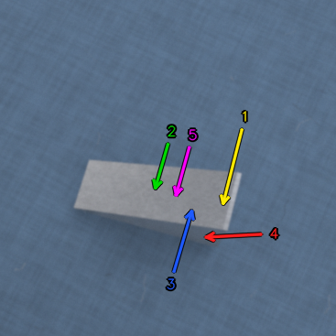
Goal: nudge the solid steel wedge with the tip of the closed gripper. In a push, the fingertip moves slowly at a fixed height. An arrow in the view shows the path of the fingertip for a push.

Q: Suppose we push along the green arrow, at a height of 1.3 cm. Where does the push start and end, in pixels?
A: From (168, 143) to (155, 188)

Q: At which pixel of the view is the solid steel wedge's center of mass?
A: (173, 202)

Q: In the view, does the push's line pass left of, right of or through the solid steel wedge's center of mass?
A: Left of it

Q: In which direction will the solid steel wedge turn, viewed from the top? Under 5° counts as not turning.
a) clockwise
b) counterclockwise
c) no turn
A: b
